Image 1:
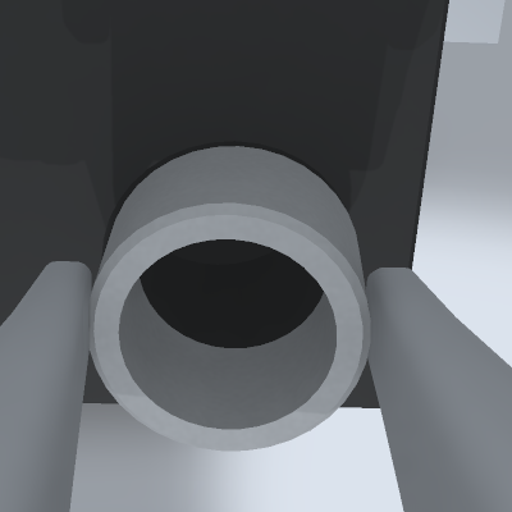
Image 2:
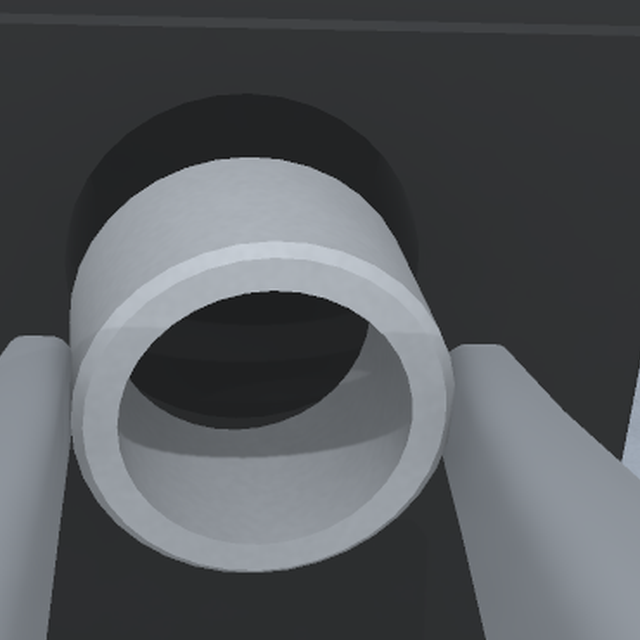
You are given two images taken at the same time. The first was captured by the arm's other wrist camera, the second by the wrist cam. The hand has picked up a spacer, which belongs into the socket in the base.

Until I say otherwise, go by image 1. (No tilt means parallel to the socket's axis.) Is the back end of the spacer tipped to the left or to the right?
left

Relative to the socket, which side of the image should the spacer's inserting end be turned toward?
Left

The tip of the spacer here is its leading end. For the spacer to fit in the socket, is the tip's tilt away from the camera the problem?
Yes

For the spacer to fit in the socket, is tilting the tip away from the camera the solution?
No
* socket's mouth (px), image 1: (229, 261)
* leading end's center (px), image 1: (232, 265)
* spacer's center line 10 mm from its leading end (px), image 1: (229, 309)
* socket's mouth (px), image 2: (241, 265)
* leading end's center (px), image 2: (241, 318)
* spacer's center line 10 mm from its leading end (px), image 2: (256, 382)
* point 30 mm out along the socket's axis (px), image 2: (255, 462)
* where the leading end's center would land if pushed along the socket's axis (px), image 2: (239, 290)
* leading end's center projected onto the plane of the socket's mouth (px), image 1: (230, 243)

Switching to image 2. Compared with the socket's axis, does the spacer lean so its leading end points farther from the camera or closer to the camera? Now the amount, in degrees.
1.6° closer

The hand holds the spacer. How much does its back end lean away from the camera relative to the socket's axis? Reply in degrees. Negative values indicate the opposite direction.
+1.6
